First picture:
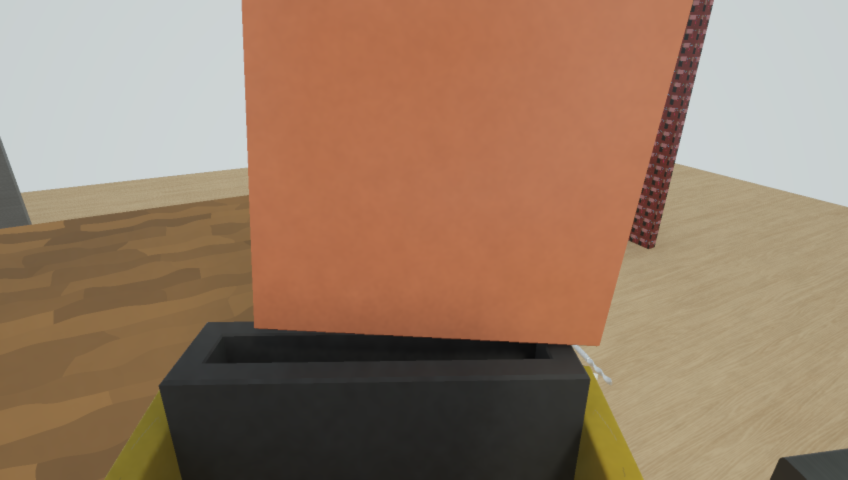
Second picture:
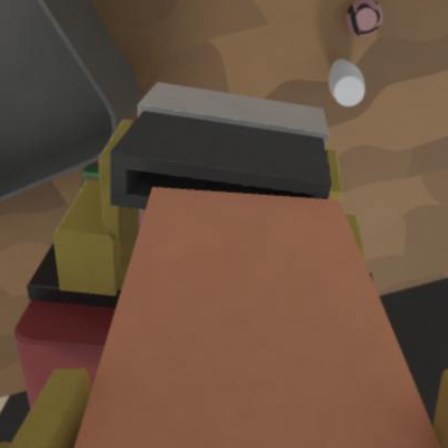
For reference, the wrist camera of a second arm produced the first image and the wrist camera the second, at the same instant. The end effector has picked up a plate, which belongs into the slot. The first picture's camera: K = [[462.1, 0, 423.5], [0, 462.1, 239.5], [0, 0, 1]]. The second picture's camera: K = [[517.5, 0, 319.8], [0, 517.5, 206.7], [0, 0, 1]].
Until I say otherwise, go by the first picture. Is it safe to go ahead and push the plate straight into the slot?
No. Swing the plate's rear end 5° left, pivoting on its tip. Move the plate 6.3 mm left. Then guide it straight in.
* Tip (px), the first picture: (430, 326)
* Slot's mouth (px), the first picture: (380, 345)
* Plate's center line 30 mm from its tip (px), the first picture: (460, 69)
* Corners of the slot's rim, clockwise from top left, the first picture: (222, 334), (538, 330), (550, 357), (204, 362)
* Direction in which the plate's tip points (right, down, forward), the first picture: [-0.10, 0.93, 0.35]
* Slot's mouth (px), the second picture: (221, 194)
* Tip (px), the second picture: (248, 204)
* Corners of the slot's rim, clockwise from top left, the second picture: (126, 169), (313, 195), (309, 217), (126, 193)
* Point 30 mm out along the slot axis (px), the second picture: (203, 269)
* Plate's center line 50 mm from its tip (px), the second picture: (259, 368)
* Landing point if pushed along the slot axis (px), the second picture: (248, 198)
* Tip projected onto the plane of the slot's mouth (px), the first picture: (430, 345)
